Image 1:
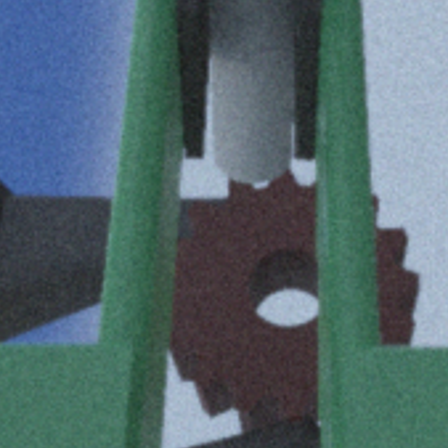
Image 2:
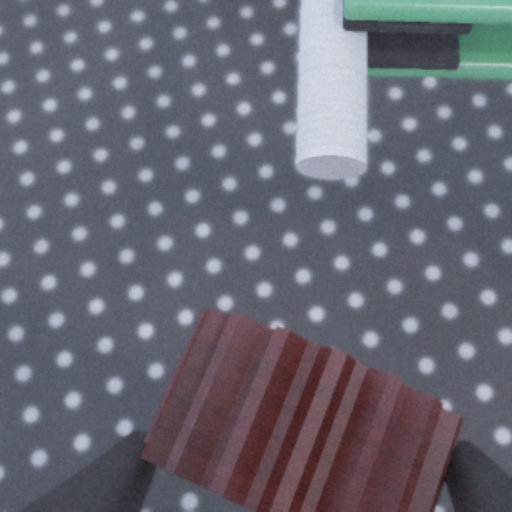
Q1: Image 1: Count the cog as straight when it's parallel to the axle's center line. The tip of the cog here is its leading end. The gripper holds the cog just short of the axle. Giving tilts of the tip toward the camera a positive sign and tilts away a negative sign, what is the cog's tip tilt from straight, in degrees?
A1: +21°

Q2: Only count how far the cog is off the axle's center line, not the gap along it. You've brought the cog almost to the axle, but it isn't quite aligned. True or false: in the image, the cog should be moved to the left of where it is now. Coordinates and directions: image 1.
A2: True

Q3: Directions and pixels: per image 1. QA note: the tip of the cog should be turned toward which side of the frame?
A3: Right

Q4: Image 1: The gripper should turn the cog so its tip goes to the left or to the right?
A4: So the tip goes to the right.

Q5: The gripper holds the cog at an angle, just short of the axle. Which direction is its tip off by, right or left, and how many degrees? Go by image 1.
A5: Left, 2 degrees
